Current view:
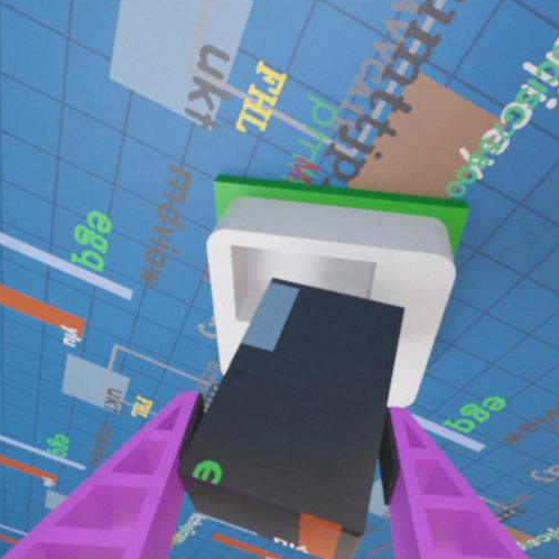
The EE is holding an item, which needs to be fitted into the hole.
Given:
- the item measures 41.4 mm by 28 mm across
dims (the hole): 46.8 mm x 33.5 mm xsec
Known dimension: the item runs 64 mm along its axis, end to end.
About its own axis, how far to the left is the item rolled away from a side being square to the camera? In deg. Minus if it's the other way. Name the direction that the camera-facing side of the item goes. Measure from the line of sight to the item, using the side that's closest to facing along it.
+7

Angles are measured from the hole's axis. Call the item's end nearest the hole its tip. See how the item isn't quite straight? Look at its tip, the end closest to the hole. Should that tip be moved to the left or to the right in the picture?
Left

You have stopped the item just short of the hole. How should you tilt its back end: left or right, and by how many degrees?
Right, 7°

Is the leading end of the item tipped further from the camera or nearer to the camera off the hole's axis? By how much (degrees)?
8° nearer

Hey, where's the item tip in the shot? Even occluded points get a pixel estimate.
(334, 319)

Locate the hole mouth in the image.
(300, 294)

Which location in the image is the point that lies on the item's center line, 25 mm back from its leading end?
(313, 382)

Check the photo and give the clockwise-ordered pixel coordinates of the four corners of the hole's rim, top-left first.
(230, 244), (376, 262), (362, 338), (235, 320)

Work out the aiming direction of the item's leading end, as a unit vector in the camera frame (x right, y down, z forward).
[0.29, -0.69, 0.66]

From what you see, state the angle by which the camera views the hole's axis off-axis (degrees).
40

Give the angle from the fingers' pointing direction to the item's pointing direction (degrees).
20

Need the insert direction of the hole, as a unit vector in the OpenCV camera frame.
[0.16, -0.62, 0.77]

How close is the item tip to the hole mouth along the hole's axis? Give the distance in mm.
7.1 mm

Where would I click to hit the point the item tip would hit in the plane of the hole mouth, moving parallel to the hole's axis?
(336, 305)
